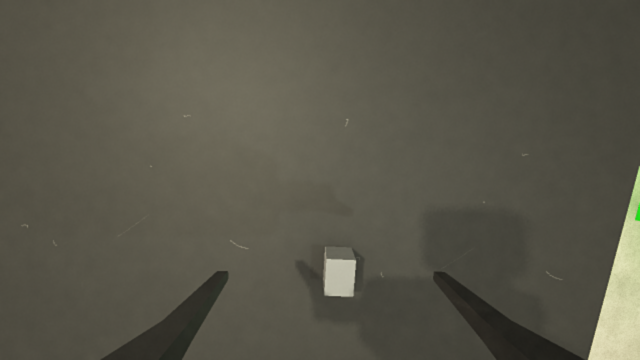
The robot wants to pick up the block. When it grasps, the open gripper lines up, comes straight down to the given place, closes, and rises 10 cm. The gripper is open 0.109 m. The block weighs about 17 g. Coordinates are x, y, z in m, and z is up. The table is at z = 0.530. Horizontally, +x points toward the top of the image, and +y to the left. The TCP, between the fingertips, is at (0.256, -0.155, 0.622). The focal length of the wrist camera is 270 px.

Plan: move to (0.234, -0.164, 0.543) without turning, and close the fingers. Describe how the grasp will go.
It's held firmly, and lifts cleanly.
